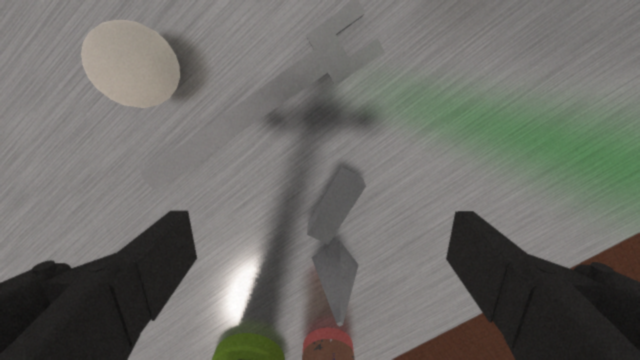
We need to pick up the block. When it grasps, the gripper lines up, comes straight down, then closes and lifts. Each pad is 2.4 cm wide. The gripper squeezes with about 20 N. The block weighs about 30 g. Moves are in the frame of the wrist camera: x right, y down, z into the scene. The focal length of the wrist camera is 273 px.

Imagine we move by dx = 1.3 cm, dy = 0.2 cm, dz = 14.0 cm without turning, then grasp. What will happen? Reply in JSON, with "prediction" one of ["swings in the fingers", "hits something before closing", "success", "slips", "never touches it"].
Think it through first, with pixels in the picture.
Open fingertips: (275, 207) and (392, 207)
Their height above the table: 1.3 cm
Way in: clear.
The fingers overlap it by 0.8 cm from their tips.
Width at the pads: 2.7 cm
Once gripped, the pads press on it head-on.
Weight: about 30 g
Center of mass: (334, 206), 0.0 cm horizontally from the middle of where it's gripped
The pads can hold that.
Answer: {"prediction": "success"}
